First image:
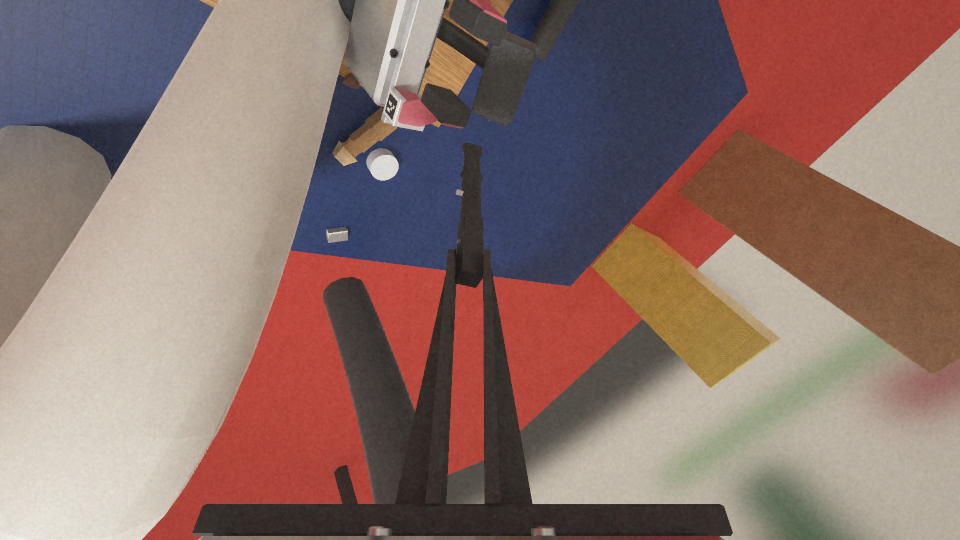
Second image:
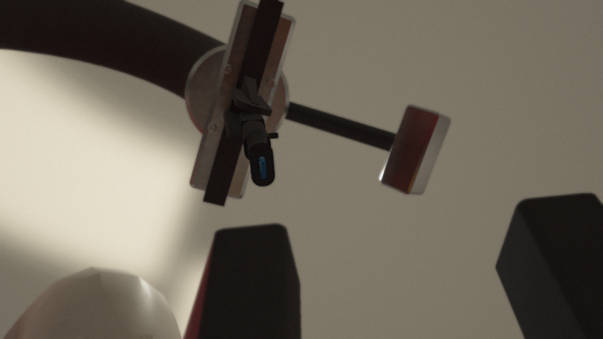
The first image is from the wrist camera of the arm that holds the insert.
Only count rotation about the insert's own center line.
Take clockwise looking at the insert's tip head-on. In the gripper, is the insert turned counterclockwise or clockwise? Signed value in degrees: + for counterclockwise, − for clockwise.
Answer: 22
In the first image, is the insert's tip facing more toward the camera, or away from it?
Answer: away
